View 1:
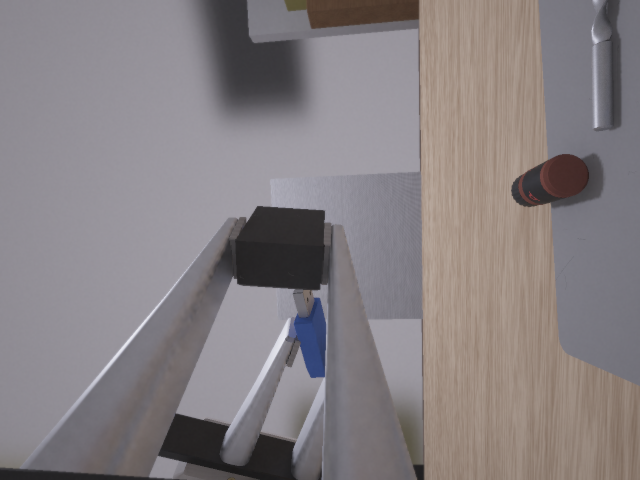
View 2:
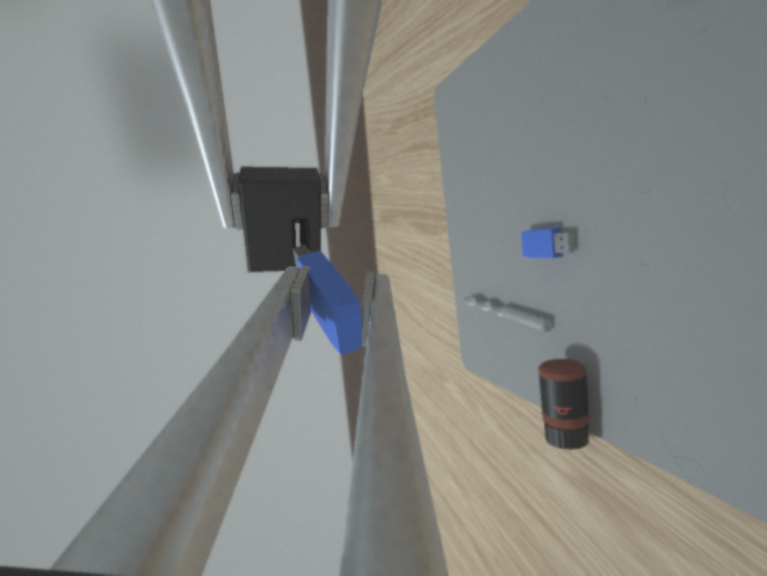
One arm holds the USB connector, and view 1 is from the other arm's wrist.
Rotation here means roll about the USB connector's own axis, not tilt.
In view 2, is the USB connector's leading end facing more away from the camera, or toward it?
Away

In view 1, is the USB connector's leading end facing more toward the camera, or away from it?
Toward

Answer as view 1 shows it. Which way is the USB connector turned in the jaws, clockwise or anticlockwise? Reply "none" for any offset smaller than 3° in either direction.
Clockwise
